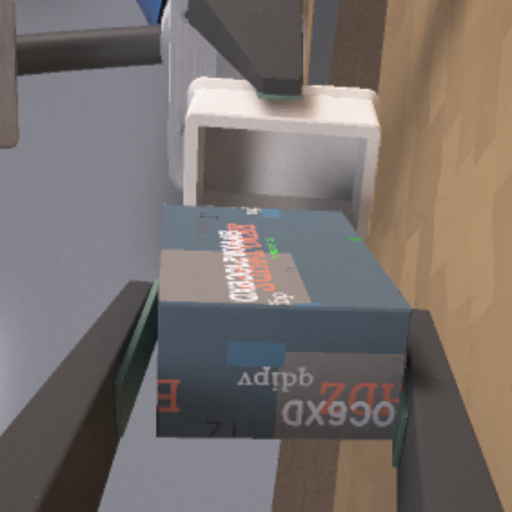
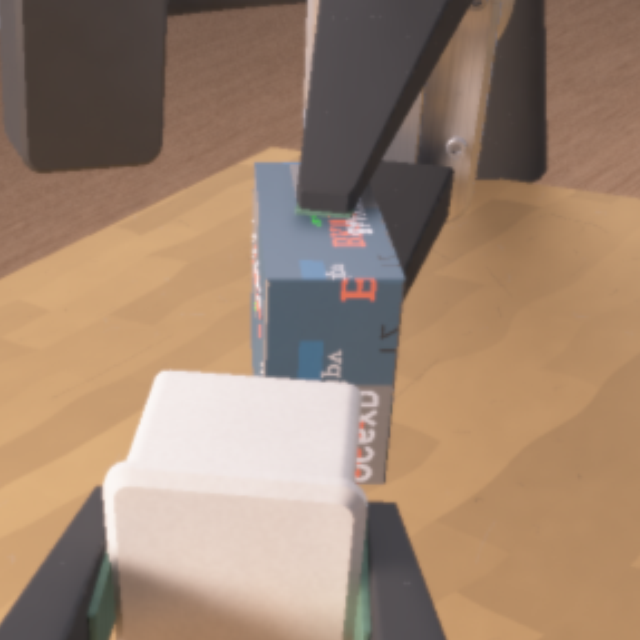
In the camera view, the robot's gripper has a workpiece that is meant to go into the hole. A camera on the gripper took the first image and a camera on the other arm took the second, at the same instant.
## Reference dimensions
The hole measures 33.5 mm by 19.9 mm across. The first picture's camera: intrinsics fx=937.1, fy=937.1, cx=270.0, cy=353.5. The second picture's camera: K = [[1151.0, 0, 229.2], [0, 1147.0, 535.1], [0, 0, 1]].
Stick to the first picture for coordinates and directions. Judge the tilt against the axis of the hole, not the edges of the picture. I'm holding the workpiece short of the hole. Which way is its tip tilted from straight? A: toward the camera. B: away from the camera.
B

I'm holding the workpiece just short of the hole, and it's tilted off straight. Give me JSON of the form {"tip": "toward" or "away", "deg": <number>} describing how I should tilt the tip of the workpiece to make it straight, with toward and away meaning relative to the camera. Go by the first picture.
{"tip": "toward", "deg": 8}

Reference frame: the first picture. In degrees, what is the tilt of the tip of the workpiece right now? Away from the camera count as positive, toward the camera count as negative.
+8°

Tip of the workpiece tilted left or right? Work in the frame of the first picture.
Left

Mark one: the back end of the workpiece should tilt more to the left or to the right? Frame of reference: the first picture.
left

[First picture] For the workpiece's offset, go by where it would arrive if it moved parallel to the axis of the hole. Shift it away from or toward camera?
Toward

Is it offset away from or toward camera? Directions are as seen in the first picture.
Away

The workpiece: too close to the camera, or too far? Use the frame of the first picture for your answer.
Too far

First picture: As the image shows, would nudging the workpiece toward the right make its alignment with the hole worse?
No

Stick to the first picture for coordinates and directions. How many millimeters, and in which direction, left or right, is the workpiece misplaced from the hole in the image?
4 mm, left
